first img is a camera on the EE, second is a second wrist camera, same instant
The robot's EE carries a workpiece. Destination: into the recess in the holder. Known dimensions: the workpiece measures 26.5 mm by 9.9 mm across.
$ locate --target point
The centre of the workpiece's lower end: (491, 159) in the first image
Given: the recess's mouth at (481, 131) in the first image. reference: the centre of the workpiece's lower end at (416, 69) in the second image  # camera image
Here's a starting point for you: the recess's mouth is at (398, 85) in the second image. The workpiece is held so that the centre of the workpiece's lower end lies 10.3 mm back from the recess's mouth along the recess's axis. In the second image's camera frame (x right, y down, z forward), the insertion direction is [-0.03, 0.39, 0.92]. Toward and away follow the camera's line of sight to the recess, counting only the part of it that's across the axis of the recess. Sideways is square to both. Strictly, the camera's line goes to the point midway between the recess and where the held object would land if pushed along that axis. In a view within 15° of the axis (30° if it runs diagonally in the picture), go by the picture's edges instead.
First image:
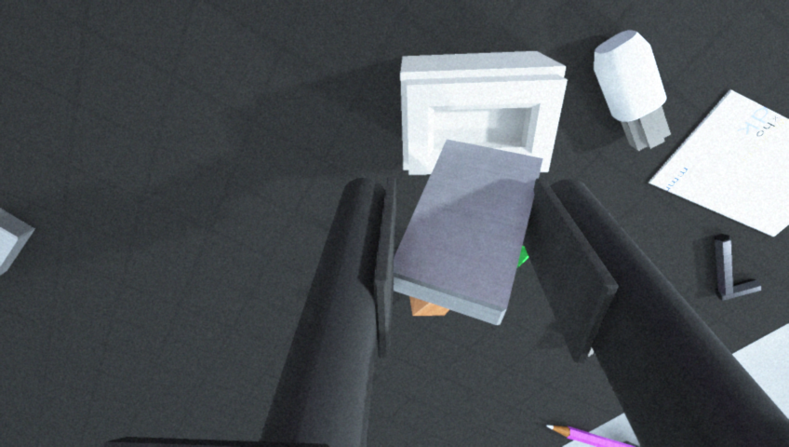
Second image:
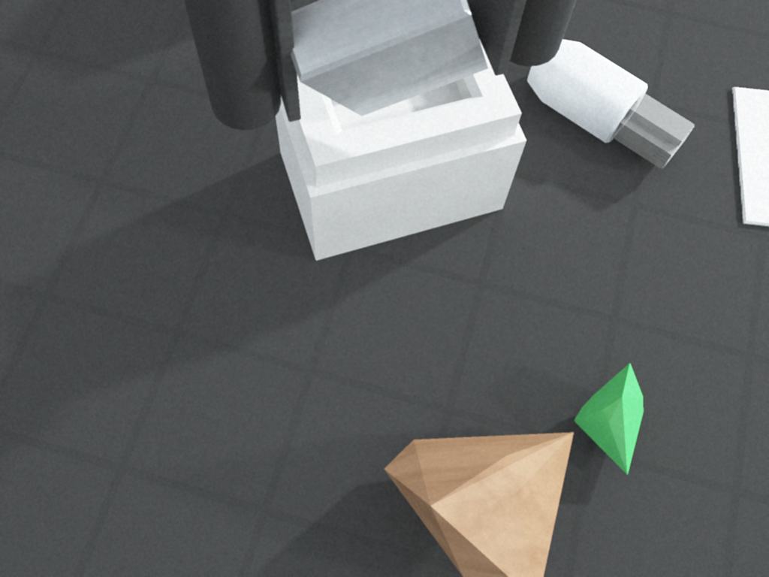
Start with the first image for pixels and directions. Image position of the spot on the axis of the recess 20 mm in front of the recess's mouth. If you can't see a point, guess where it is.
(494, 157)

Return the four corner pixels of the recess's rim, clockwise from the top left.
(434, 111), (533, 108), (527, 149), (433, 151)

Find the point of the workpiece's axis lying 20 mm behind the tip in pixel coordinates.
(472, 213)

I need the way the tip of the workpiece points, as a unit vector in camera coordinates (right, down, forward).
[0.37, -0.79, 0.48]

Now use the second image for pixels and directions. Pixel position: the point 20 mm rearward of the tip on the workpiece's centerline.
(400, 49)

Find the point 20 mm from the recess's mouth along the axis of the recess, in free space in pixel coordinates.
(404, 18)

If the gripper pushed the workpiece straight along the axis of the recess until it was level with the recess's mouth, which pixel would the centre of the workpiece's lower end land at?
(413, 101)

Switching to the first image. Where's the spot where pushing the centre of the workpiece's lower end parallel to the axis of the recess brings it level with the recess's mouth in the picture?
(485, 145)

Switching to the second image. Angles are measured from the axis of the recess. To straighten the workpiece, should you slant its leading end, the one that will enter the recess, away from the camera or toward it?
toward

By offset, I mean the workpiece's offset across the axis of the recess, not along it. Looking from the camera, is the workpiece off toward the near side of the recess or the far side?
Near side

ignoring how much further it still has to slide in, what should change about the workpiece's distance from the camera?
make it farther

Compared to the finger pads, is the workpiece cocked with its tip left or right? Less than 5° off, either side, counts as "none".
Right

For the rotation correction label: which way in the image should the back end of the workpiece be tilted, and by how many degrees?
Right, 10°

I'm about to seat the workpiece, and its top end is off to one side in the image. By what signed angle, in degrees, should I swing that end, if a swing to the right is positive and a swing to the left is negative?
10°

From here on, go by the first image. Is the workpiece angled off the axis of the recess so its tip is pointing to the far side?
No

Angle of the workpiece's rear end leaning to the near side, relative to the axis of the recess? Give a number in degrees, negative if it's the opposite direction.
-11
